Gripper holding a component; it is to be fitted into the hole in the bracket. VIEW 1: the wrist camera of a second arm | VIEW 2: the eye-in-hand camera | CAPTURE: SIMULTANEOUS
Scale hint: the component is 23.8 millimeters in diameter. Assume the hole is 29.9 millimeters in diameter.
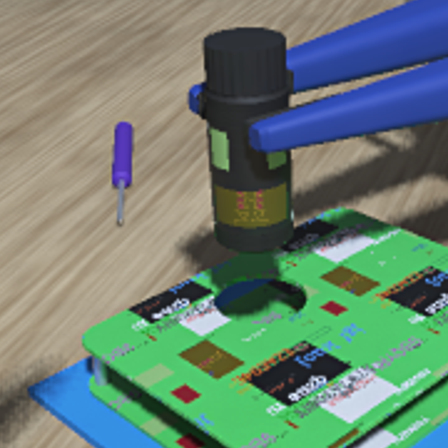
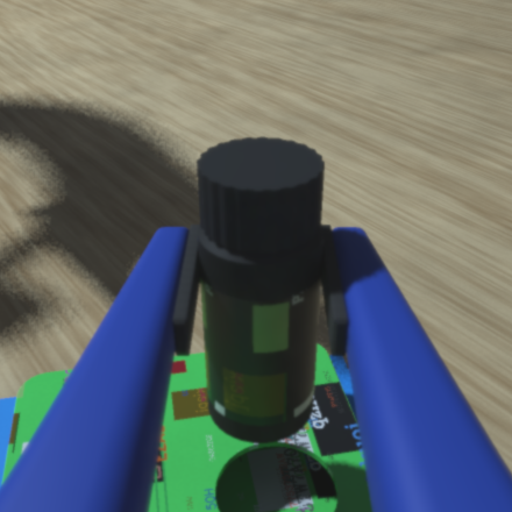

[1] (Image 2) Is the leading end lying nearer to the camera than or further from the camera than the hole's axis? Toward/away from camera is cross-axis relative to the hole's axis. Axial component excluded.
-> Further
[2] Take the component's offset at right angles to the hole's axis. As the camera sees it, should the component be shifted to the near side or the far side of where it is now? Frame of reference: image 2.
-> the near side
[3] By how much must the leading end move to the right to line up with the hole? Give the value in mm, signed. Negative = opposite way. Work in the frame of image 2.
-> +3.9
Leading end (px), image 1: (254, 238)
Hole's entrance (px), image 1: (260, 297)
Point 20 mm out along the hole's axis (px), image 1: (257, 242)
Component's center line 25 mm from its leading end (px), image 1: (250, 162)
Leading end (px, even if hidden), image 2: (260, 408)
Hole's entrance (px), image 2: (276, 489)
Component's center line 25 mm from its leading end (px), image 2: (260, 322)
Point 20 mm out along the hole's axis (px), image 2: (277, 432)
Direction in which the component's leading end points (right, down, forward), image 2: [0.00, 0.84, 0.54]
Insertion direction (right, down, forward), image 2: [0.00, 0.84, 0.54]
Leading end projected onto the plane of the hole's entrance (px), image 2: (260, 477)
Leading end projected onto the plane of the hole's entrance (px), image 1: (257, 306)
